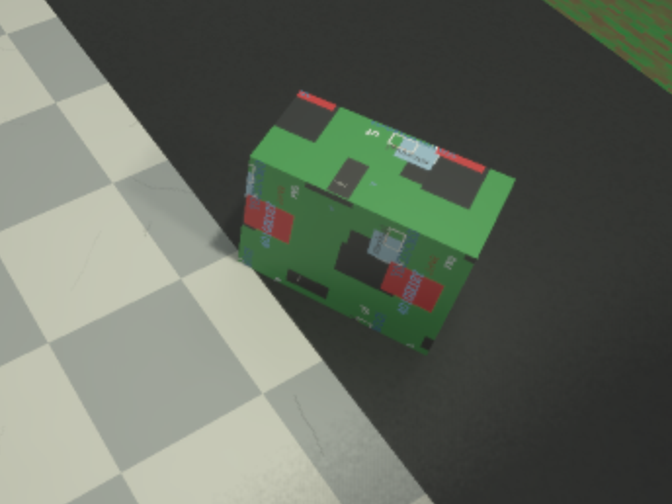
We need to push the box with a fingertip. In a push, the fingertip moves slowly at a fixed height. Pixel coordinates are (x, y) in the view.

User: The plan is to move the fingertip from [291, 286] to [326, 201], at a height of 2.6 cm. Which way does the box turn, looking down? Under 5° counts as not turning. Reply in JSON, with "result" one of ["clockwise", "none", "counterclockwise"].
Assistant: {"result": "clockwise"}
